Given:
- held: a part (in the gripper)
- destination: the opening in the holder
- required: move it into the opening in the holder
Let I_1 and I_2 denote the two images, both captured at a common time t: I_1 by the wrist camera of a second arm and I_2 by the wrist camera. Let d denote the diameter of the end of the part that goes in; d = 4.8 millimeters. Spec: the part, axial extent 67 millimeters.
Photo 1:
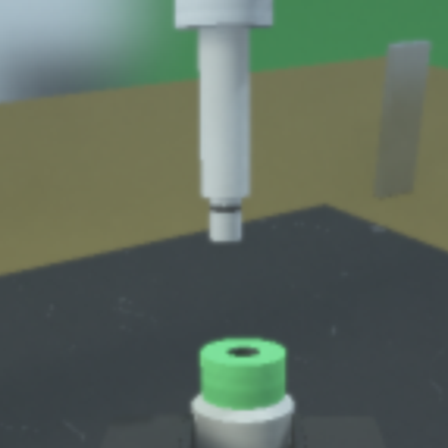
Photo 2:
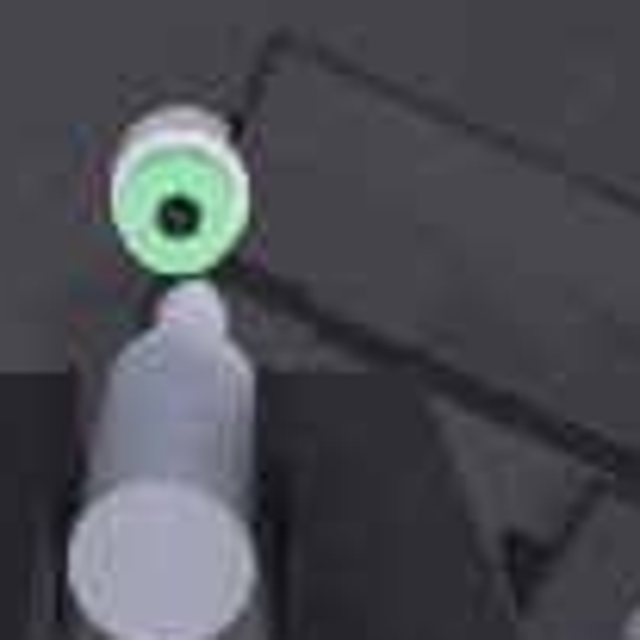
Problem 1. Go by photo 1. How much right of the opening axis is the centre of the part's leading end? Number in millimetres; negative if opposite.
-3

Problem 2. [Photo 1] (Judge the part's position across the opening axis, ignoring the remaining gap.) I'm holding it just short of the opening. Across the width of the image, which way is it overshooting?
To the left.

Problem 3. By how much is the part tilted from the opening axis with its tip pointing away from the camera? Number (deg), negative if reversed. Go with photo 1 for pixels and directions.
-2

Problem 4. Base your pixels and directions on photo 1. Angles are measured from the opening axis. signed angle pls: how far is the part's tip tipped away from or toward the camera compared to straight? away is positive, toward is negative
-2°

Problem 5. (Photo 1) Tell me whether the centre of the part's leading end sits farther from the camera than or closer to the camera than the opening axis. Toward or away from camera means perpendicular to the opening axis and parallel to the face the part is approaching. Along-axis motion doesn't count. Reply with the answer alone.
Closer

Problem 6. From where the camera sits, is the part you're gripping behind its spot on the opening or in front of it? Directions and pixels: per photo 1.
In front
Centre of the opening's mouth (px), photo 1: [243, 351]
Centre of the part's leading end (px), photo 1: [225, 239]
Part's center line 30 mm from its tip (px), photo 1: [224, 29]
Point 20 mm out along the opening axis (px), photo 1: [244, 231]
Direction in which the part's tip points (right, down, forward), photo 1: [0.02, 0.94, 0.33]
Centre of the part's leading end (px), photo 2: [194, 299]
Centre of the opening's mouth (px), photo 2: [178, 217]
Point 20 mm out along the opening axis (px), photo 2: [177, 266]
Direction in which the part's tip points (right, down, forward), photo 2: [0.08, -0.36, 0.93]
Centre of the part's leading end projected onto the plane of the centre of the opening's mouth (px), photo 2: [194, 249]
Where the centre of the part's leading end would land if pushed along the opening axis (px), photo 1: [226, 358]
